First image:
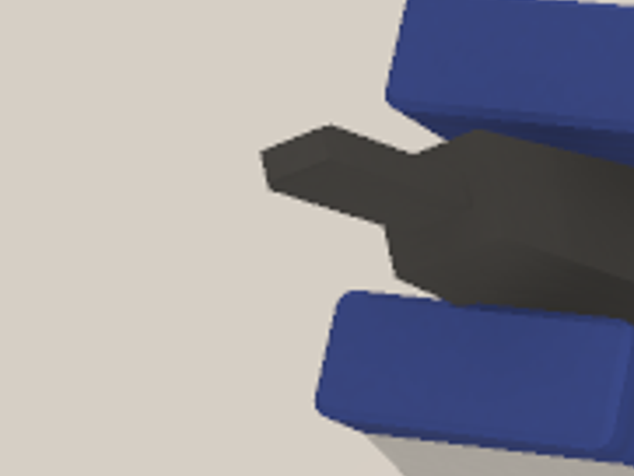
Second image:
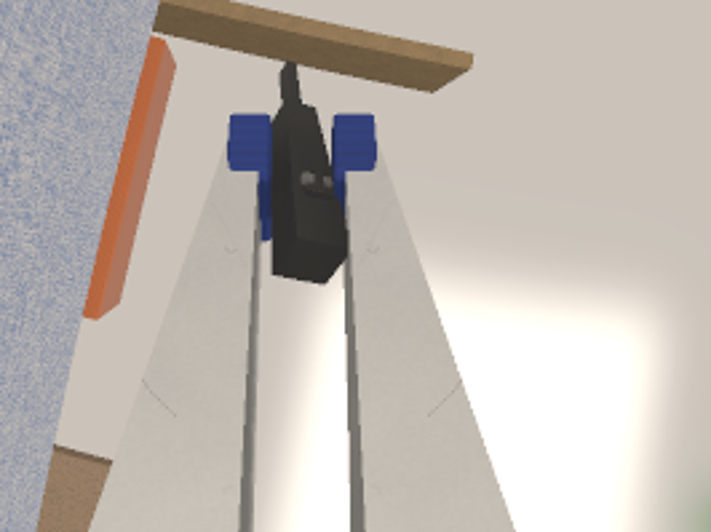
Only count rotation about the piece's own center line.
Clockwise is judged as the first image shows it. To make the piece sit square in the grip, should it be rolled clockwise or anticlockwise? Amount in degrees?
24.8 degrees clockwise
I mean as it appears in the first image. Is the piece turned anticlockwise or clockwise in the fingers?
anticlockwise
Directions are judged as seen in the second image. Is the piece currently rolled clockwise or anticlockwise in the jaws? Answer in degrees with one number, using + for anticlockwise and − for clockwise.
-24.8
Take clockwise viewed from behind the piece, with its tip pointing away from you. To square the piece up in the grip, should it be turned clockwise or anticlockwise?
anticlockwise
